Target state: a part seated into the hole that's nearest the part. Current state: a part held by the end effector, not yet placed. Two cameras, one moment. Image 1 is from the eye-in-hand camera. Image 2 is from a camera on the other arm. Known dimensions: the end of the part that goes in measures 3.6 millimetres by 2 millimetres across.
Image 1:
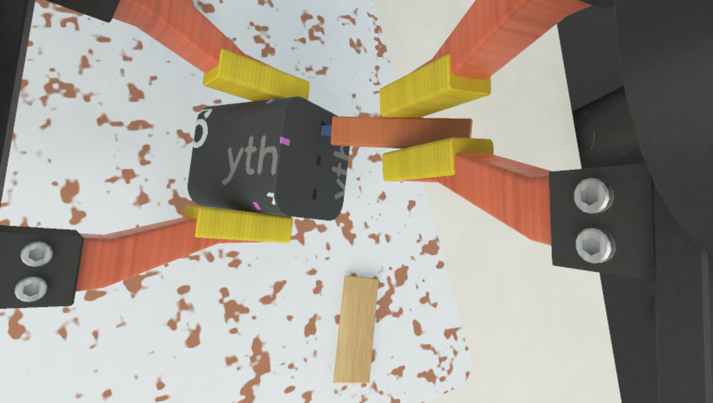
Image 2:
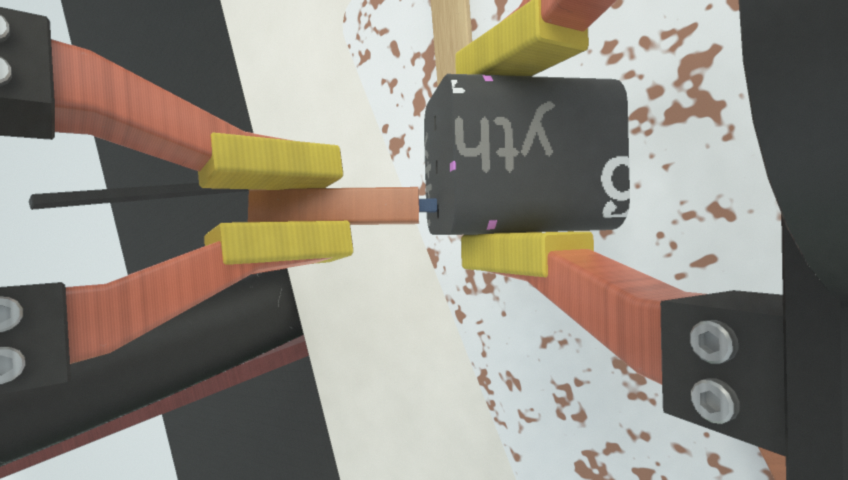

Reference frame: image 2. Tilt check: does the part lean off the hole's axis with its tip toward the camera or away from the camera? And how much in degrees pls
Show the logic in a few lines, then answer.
If it were straight, the part would be seen about 78° from end-on
It's seen about 89° from end-on
Its back end leans 89 - 78 = 11° away from the camera, so its tip points toward the camera
Final answer: toward, 11 degrees
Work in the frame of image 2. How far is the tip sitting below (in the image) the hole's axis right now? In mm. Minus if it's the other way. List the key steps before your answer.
Tip at [436, 205], hole at [437, 211]
Gap along the axis ≈ 0.4 mm
Pushed straight in, it lands at [438, 205]
Its miss has a component of 6.0 px up in the image
Scale that way ≈ 3.65 px/mm
Offset = 6.0 / 3.65 = 1.6 mm
Final answer: -1.6
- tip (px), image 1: [322, 130]
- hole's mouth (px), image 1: [323, 126]
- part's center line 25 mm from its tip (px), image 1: [389, 132]
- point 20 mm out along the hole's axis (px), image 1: [371, 124]
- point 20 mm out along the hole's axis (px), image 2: [364, 212]
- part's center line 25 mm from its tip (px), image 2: [345, 206]
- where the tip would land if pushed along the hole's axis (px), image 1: [321, 130]
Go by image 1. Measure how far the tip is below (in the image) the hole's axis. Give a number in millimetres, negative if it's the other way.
1.3
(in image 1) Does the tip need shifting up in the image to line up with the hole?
yes
